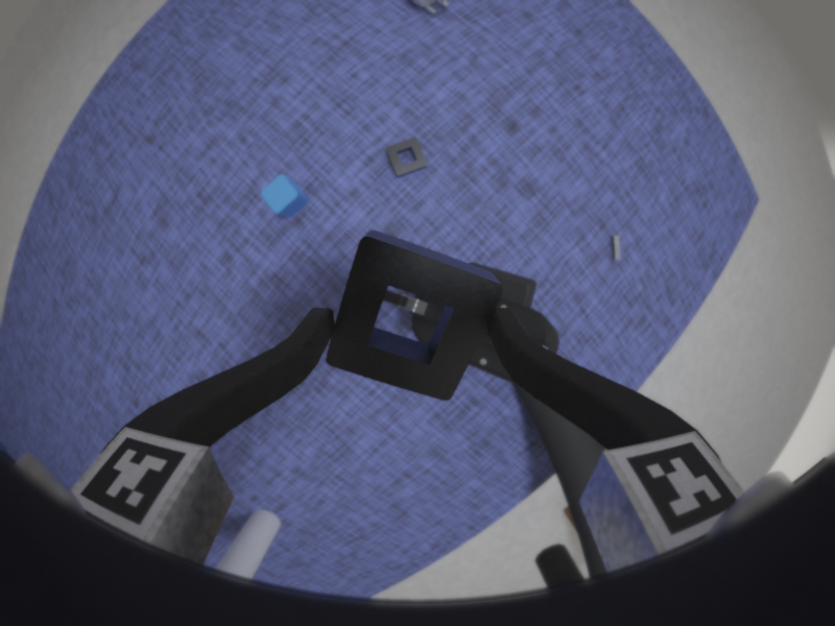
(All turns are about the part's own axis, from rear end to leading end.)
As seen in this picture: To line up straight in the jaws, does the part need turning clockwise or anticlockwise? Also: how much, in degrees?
Anticlockwise, 20 degrees
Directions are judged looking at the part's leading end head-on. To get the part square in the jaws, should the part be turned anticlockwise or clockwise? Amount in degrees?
Clockwise, 20 degrees
